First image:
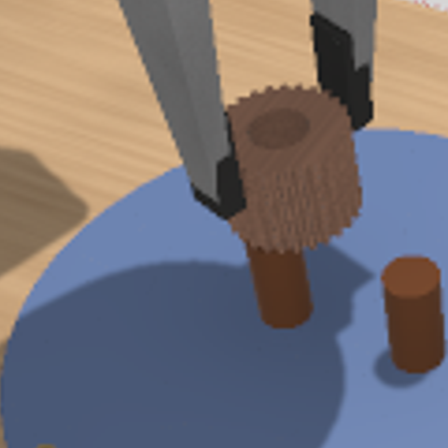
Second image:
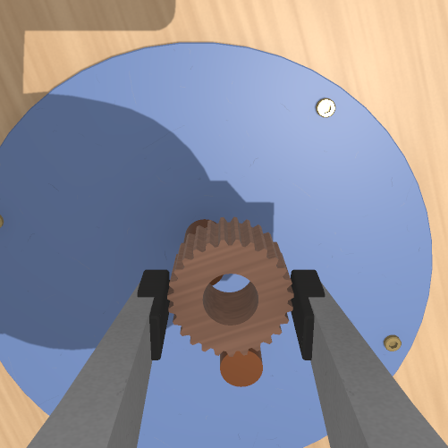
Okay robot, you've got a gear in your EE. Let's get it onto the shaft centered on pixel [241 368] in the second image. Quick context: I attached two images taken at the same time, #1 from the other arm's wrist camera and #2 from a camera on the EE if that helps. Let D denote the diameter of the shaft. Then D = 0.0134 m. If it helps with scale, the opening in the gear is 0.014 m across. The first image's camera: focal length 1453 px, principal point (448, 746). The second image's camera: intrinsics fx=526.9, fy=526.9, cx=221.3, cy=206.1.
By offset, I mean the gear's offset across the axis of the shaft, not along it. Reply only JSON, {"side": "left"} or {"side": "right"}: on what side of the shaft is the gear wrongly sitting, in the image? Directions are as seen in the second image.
{"side": "left"}
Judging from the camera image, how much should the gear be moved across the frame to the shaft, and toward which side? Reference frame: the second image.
2 mm toward the right
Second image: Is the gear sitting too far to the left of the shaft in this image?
Yes
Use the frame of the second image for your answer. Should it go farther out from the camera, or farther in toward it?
Farther out from the camera, 35 mm.
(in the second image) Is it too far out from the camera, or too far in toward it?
Too far in toward the camera, 35 mm.
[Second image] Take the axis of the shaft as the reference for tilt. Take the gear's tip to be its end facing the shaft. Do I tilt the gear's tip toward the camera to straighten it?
Yes.
